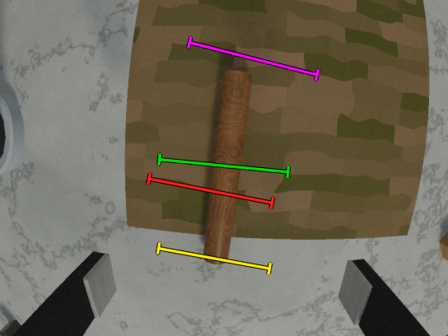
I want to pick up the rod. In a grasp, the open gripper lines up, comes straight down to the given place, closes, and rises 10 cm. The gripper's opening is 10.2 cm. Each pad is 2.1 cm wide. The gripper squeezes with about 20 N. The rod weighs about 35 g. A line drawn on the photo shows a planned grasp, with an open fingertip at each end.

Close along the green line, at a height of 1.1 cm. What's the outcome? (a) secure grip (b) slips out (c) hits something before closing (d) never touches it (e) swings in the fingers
a
